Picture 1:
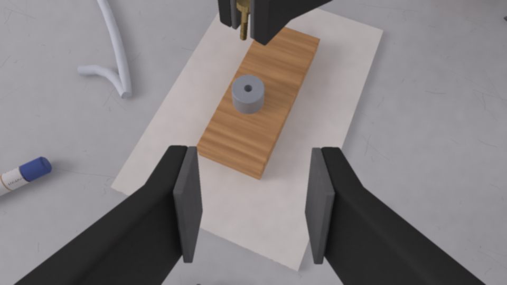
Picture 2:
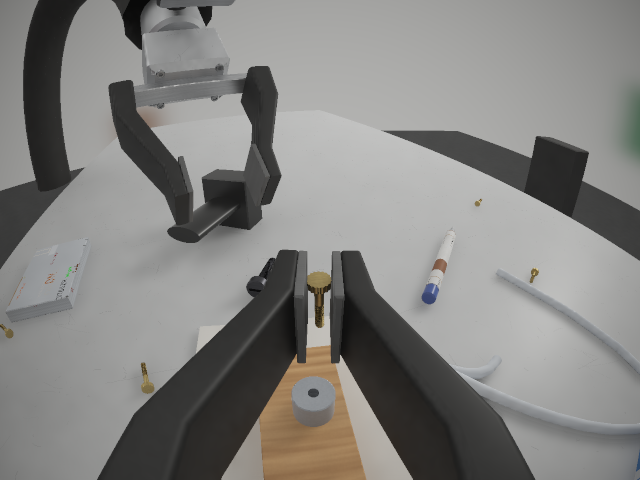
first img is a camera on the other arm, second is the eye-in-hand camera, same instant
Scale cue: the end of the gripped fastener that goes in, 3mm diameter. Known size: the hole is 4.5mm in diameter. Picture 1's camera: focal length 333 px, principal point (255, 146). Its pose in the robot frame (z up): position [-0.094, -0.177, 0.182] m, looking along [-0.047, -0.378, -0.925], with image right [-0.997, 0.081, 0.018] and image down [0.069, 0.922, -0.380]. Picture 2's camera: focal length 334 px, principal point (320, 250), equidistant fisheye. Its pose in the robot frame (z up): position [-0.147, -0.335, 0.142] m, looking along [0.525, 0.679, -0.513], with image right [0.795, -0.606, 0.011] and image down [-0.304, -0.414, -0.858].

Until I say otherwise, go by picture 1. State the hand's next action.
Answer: Tilt the gripped fastener's back end 4° left and 4° towards the camera, pivoting on its tip. Shift the gripped fastener 2.0 mm right and 1.0 mm towards the camera. Then push it straight in.
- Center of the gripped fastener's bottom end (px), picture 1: (243, 38)
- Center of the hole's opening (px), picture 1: (248, 88)
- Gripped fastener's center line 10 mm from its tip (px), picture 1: (244, 20)
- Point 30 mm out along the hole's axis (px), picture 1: (248, 52)
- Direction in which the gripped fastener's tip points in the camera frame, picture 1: [-0.09, 0.44, 0.89]
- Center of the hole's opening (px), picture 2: (313, 392)
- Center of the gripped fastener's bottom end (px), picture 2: (319, 324)
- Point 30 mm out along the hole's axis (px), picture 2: (313, 342)
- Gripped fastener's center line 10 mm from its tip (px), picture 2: (319, 302)
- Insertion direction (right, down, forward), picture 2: [-0.01, 0.86, 0.51]
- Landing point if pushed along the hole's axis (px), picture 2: (318, 392)
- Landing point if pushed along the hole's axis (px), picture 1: (244, 86)
